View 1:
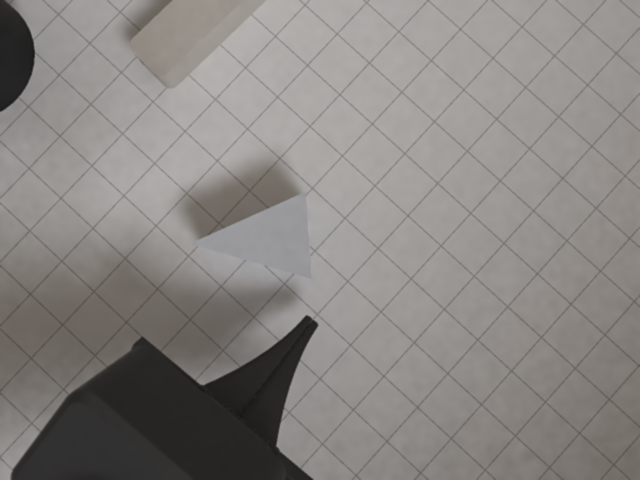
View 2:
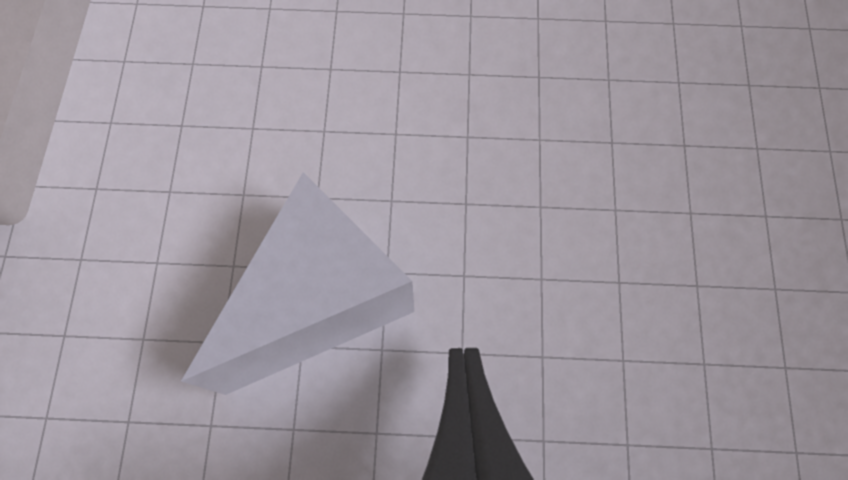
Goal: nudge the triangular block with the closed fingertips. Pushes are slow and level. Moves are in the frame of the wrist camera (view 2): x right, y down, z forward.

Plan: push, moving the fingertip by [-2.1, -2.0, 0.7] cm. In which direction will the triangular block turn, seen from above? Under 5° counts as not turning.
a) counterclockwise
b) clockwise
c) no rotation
a

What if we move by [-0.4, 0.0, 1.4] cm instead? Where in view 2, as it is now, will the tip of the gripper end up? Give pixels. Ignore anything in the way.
[446, 347]

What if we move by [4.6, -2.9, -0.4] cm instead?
[654, 237]

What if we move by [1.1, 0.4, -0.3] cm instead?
[508, 377]
